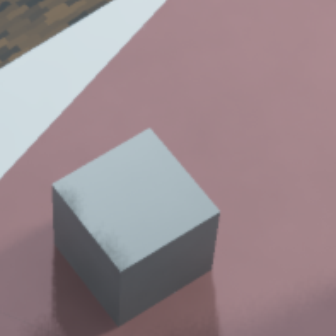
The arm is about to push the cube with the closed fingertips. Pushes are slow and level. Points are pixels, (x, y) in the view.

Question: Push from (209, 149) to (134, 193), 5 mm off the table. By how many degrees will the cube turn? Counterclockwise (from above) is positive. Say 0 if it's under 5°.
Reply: 6
